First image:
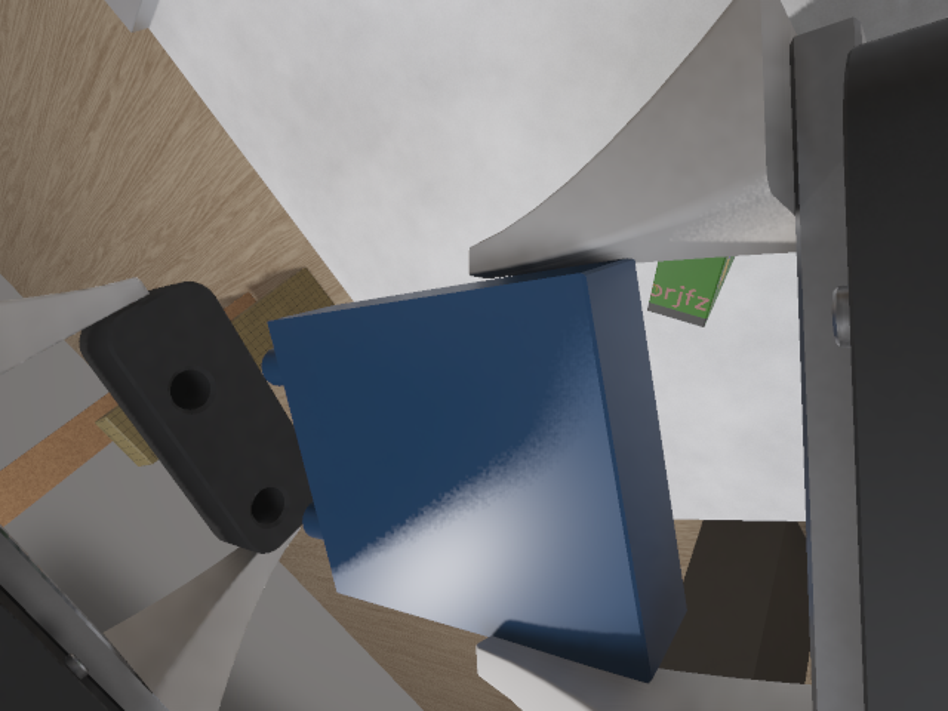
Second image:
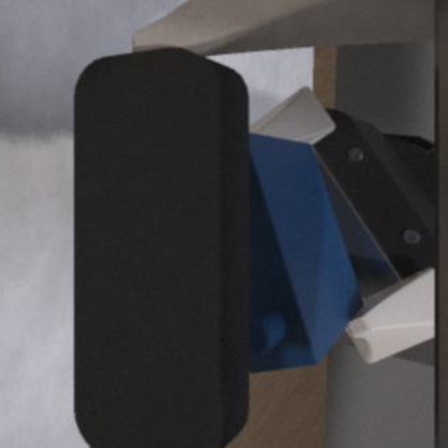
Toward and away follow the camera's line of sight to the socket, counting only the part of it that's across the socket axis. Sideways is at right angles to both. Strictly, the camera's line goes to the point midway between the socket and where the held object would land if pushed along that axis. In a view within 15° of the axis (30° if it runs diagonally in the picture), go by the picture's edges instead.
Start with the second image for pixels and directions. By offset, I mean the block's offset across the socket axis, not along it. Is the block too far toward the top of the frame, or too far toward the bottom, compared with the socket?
Too far toward the top

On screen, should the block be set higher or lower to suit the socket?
lower

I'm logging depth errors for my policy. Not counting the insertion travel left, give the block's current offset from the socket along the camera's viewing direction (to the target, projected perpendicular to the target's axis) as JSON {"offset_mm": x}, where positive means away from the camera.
{"offset_mm": 3.6}

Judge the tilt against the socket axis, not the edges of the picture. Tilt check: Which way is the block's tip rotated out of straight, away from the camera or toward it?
The tip is rotated 2° toward the camera.

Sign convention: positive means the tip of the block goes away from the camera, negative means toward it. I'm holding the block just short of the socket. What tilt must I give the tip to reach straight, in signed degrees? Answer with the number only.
2

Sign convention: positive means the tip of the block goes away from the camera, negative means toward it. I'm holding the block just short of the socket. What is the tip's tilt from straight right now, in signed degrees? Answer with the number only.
-2
